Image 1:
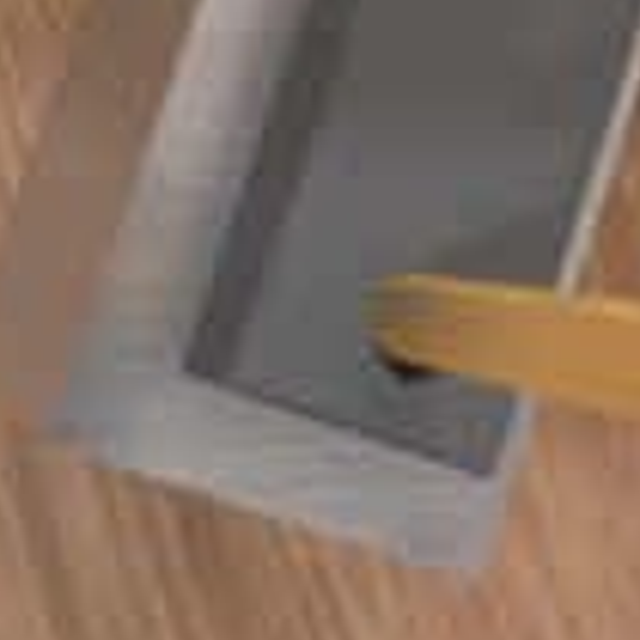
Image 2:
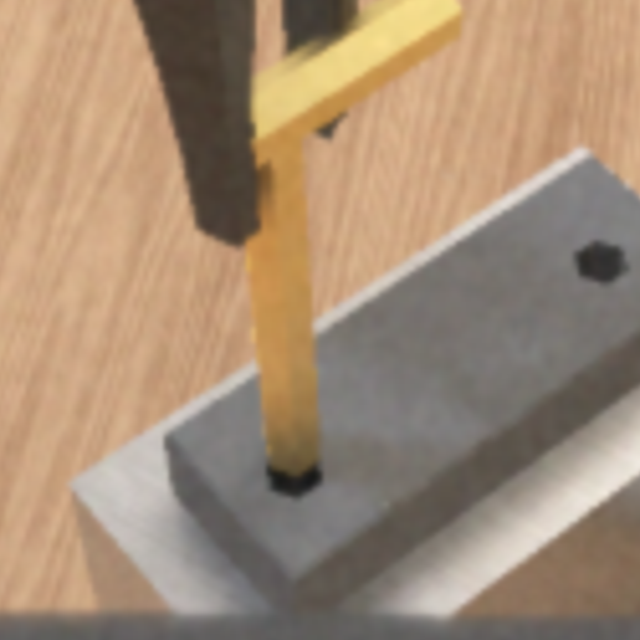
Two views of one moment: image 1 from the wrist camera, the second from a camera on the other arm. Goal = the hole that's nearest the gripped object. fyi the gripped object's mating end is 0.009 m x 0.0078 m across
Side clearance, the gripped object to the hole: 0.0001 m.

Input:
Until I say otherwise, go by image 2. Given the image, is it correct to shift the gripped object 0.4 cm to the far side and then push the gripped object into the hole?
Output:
No. That move goes the wrong way. Move the gripped object 0.4 cm to the near side. Then slide it straight in.
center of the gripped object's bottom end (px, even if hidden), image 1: [400, 314]
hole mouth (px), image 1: [416, 342]
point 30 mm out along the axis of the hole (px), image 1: [562, 366]
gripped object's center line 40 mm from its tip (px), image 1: [600, 352]
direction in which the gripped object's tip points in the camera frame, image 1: [-0.27, -0.03, 0.96]
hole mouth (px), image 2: [294, 473]
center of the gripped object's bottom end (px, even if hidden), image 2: [293, 451]
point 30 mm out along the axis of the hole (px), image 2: [290, 360]
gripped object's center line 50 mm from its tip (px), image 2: [276, 253]
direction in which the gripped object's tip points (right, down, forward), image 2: [0.04, 0.56, 0.82]
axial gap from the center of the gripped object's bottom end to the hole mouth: 0.0 cm
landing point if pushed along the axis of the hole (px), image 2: [293, 452]
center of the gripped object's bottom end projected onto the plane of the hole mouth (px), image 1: [399, 314]
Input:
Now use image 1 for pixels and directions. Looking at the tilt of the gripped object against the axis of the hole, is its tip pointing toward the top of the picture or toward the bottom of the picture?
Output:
up
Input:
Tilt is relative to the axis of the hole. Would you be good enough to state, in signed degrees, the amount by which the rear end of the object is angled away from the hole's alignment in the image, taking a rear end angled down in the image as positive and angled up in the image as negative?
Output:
+2°
